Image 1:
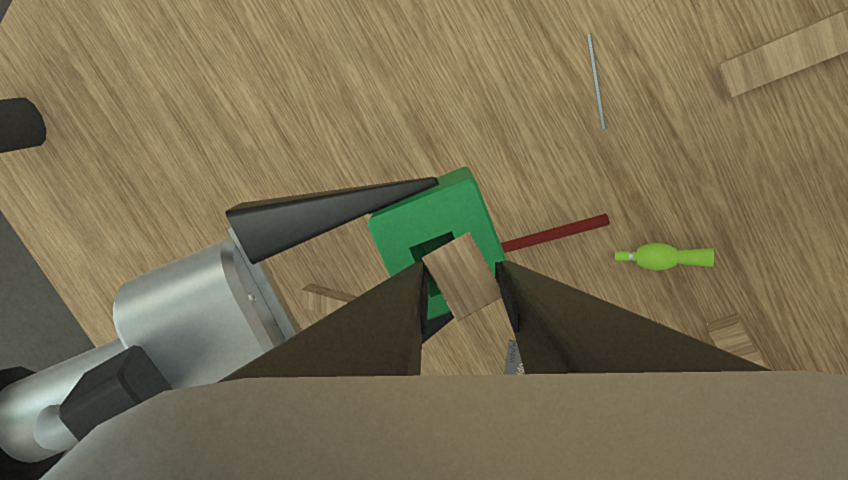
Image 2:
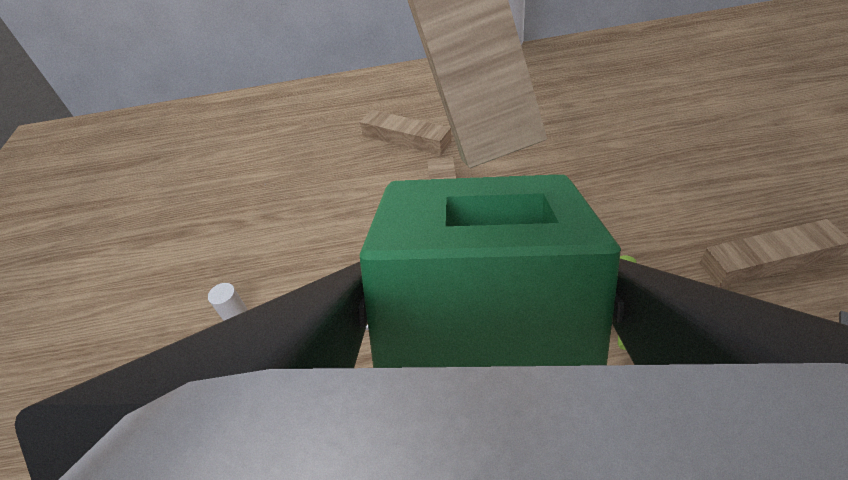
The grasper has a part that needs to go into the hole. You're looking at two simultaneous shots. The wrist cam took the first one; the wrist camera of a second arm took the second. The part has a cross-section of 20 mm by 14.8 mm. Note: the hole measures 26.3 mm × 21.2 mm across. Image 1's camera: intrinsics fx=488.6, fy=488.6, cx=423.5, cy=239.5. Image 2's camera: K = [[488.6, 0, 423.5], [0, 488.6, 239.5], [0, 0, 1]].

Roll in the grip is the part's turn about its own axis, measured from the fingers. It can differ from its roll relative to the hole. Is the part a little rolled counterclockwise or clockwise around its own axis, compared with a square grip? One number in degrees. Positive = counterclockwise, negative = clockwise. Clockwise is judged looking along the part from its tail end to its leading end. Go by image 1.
28
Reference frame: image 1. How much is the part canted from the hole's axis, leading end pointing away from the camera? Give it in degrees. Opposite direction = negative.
18
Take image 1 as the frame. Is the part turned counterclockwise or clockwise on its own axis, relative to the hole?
Counterclockwise
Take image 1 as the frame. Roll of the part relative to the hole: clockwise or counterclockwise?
Counterclockwise
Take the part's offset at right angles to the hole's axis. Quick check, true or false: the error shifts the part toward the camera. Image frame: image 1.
True
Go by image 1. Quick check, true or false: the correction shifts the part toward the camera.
False
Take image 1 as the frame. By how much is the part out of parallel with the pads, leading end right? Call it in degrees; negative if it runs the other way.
1
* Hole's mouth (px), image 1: (440, 265)
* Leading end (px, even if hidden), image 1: (458, 271)
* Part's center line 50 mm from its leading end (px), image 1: (460, 274)
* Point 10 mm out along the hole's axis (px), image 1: (441, 272)
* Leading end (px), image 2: (502, 151)
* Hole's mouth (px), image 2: (498, 208)
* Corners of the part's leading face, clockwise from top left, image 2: (461, 161), (531, 135), (547, 140), (469, 169)
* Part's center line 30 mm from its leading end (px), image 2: (464, 32)
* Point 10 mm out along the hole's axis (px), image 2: (498, 170)
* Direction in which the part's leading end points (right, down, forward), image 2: [0.34, 0.90, 0.29]
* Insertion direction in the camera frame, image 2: [0.06, 0.91, 0.41]
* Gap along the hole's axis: 12.9 mm
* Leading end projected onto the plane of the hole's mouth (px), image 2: (501, 198)
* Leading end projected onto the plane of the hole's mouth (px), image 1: (457, 262)
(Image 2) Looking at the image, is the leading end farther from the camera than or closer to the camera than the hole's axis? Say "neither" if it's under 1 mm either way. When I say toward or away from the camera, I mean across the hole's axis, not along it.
Farther
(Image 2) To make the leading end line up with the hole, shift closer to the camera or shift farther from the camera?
Closer
